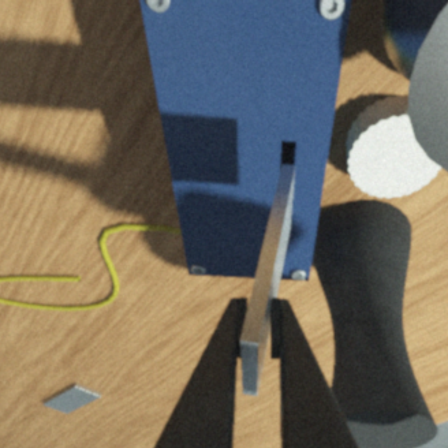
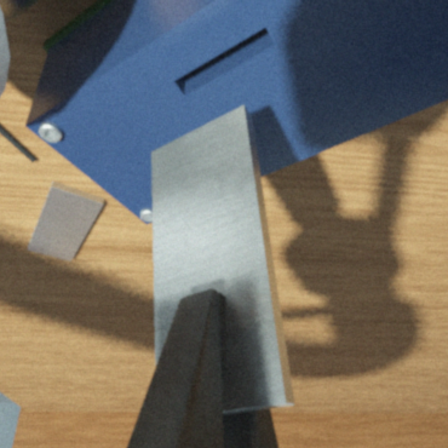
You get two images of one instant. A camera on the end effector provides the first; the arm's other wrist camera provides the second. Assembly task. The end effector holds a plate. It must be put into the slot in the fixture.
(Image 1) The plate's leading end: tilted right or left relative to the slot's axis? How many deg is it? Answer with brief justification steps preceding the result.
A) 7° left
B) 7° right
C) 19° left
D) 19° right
Leading end at [286, 199]
50 mm back along its center line: [261, 314]
If it were straight, that would be at [282, 317]
The difference has a component of 21.1 px left
At about 3.57 px/mm, that's 21.1 / 3.57 = 5.9 mm
Its tail end leans asin(5.9 / 50) = 7° that way, so its leading end points right
Final answer: B
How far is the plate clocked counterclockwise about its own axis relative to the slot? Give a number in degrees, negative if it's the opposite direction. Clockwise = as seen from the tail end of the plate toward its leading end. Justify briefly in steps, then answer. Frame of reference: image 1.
Across its leading end, its midline runs from [280, 198] to [292, 199]
Matched to the slot, that would run from [280, 198] to [292, 199]
So it's rolled about 0°
Final answer: 0
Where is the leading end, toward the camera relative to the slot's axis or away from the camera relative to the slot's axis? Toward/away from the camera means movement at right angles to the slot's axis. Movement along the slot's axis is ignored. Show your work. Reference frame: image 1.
Image 1: leading end at [286, 199], slot at [286, 174]
Image 2: leading end at [199, 134], slot at [222, 63]
Let g be the gap along the axis, d the offset away from image 1's camera, and s the offset to the right in image 1
s ≈ 0.2 mm
In image 1 it looks 8.0 mm out along the axis: 0.6 g + 0.8 d = 8.0
In image 2 it looks 15.4 mm out along the axis: 0.54 g - 0.41 d - 0.74 s = 15.4
Solving: g = 23.2 mm, d = -7.4 mm
Final answer: Toward
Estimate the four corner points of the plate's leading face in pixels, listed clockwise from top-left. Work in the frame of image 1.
[282, 163], [295, 165], [290, 229], [278, 228]
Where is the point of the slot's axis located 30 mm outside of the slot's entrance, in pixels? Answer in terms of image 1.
[284, 228]
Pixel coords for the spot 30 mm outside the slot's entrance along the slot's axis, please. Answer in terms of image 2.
[225, 140]
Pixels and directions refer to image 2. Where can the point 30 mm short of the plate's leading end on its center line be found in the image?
[207, 236]
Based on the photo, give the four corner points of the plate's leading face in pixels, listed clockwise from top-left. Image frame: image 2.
[151, 151], [243, 104], [251, 115], [161, 160]
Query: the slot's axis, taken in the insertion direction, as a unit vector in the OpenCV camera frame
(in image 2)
[-0.02, -0.87, 0.49]
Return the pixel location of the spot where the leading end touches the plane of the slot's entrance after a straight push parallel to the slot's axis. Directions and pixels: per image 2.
[199, 77]
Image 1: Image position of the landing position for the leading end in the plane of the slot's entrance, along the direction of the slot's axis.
[287, 157]
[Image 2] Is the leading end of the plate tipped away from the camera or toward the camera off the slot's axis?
Toward
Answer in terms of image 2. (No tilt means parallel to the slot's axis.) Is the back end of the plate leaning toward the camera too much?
No
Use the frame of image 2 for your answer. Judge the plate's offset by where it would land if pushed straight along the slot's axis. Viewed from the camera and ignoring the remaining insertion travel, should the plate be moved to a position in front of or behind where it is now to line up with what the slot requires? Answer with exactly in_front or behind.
in_front
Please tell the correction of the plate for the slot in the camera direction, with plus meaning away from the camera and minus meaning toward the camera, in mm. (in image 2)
-3.8 mm
